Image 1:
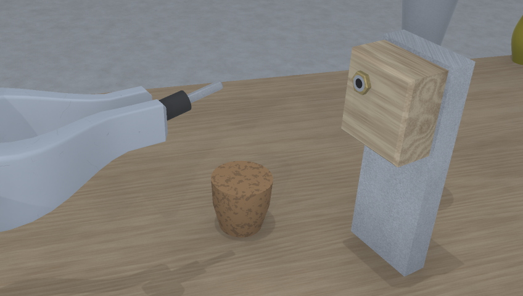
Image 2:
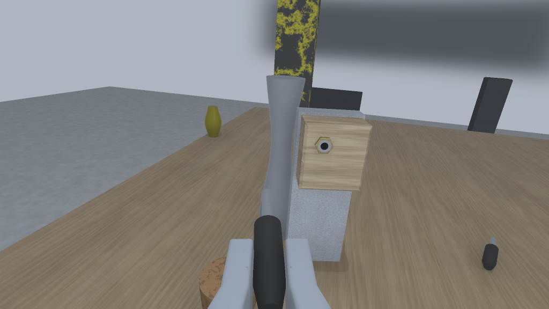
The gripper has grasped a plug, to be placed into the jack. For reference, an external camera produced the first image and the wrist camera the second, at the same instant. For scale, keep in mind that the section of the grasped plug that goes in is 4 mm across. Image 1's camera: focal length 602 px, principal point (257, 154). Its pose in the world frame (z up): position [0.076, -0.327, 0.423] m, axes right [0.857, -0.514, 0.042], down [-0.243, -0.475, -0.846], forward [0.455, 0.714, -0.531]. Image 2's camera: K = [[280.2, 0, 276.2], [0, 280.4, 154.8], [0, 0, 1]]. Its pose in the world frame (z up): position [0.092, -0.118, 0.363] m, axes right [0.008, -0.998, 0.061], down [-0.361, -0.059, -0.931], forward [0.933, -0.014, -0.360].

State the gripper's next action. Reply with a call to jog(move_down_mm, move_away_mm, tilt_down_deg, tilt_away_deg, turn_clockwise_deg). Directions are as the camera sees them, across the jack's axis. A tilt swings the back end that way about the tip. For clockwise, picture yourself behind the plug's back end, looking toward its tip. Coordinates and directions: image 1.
jog(14.0, -29.1, -10, -3, 0)
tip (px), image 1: (221, 84)
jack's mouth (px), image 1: (358, 83)
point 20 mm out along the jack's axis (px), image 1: (322, 93)
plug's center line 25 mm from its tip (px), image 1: (171, 106)
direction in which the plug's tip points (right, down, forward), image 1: [0.81, -0.42, 0.40]
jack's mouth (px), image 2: (324, 146)
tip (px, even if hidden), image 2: (266, 191)
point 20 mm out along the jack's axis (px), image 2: (331, 159)
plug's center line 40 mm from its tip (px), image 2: (269, 284)
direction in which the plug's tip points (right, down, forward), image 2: [-0.05, -0.52, 0.85]
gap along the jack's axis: 50.7 mm
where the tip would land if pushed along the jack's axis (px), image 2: (267, 148)
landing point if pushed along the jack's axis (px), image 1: (313, 62)
